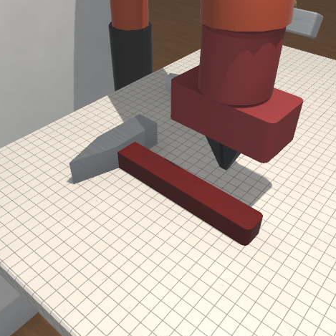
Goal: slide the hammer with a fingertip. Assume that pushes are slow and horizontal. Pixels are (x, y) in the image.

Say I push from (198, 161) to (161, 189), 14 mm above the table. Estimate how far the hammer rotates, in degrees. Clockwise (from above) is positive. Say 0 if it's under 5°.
23
